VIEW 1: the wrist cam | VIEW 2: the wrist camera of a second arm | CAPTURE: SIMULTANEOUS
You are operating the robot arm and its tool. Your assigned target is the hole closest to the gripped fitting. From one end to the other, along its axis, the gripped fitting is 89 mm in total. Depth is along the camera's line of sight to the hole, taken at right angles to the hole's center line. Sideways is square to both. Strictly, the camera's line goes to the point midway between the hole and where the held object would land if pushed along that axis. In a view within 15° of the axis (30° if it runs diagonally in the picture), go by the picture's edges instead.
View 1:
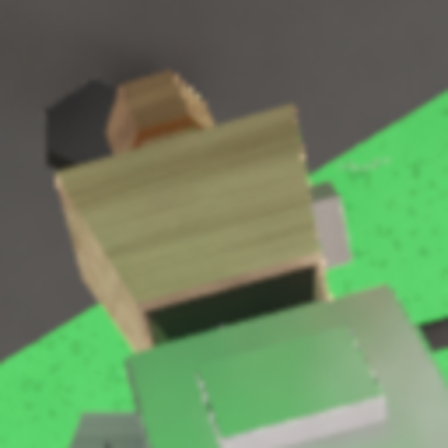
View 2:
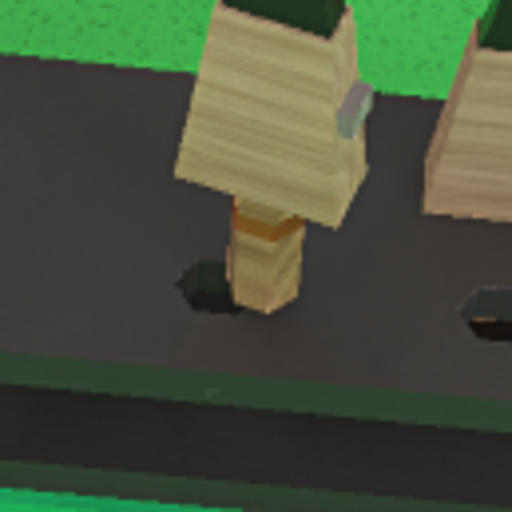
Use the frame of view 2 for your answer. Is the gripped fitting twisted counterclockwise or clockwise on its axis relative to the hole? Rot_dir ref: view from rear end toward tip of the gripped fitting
clockwise
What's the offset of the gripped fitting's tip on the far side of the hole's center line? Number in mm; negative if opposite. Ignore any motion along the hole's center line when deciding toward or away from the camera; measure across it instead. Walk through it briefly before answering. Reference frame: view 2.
View 2: tip at [262, 286], hole at [218, 285]
View 1: tip at [154, 115], hole at [96, 134]
Let g be the gap along the axis, d the offset away from view 2's camera, and s the offset to the right in view 2
s ≈ 5.4 mm
In view 2 it looks 0.3 mm out along the axis: 0.72 g + 0.69 d - 0.01 s = 0.3
In view 1 it looks 0.1 mm out along the axis: 0.3 g - 0.92 d - 0.26 s = 0.1
Solving: g = 1.6 mm, d = -1.1 mm
Final answer: -1.1
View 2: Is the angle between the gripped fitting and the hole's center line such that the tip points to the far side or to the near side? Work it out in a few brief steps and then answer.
Tip at [262, 286]
30 mm back along its center line: [276, 102]
If it were straight, that would be at [280, 90]
The difference has a component of 11.4 px to the near side
At about 5.8 px/mm, that's 11.4 / 5.8 = 2.0 mm
Its rear end leans asin(2.0 / 30) = 4° that way, so its tip points to the far side
Final answer: far side
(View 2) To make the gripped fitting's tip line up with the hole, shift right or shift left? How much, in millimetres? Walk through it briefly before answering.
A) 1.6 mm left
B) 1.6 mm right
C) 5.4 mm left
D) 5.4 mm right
Tip at [262, 286], hole at [218, 285]
Gap along the axis ≈ 1.6 mm
Pushed straight in, it lands at [261, 295]
Its miss has a component of 44.0 px right
Scale that way ≈ 8.16 px/mm
Offset = 44.0 / 8.16 = 5.4 mm
Final answer: C
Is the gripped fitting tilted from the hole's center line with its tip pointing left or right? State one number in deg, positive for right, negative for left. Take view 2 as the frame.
+1
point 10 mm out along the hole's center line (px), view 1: [106, 166]
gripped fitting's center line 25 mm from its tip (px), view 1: [196, 220]
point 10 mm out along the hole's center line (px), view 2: [222, 224]
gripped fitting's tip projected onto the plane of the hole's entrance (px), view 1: [152, 111]
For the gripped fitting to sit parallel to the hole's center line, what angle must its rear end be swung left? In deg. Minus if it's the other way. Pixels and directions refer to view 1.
0
